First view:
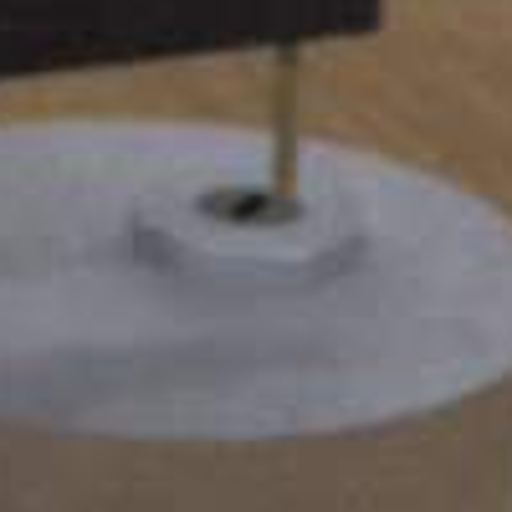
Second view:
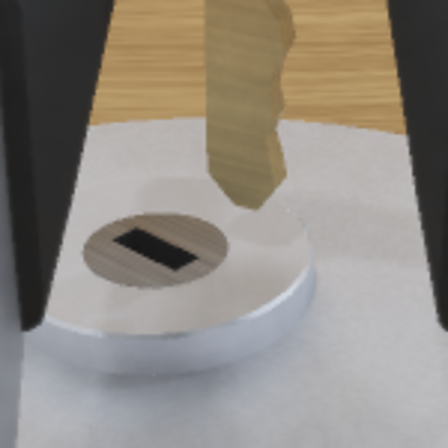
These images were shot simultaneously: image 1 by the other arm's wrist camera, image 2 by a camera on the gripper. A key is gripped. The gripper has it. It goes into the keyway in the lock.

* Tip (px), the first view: (283, 196)
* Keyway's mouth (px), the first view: (250, 206)
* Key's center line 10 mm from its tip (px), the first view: (286, 120)
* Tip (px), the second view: (251, 201)
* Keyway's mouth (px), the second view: (155, 249)
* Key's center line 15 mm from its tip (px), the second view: (251, 66)
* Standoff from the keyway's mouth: 4.9 mm
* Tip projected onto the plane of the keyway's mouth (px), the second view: (253, 244)
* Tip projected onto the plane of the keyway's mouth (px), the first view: (280, 234)

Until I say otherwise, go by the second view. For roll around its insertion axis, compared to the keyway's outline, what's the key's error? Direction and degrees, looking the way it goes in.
Counterclockwise 17°

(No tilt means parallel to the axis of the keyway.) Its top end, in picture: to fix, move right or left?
left

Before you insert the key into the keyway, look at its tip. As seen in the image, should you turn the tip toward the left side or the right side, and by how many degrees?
The right side, 2 degrees

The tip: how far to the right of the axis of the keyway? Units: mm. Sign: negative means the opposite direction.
9.4

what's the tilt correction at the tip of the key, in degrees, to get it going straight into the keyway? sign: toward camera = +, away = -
+5°

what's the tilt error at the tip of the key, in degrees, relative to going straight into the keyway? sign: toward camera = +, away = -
-5°
